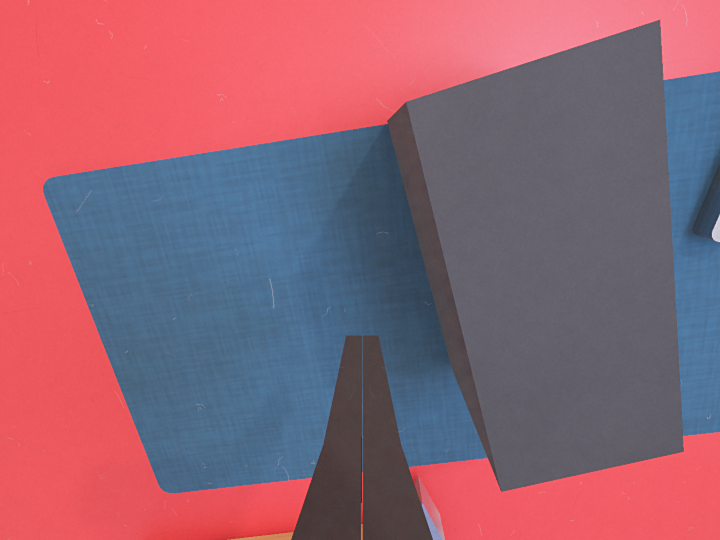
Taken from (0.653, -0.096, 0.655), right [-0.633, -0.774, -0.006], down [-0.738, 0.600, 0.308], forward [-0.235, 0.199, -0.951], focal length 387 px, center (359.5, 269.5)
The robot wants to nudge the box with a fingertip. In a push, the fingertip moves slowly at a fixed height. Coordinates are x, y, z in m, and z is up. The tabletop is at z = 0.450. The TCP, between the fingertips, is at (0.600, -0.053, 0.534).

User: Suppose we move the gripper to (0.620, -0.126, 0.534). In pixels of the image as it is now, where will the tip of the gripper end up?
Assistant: (508, 168)

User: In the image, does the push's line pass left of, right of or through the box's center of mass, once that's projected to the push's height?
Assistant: Left of it

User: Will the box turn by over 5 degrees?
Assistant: Yes.

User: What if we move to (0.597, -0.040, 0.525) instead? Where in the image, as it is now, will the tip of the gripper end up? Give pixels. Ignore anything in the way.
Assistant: (340, 361)

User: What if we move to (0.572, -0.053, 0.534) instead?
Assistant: (409, 399)

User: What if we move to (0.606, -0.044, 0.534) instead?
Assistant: (331, 350)

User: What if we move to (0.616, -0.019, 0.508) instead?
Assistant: (277, 337)
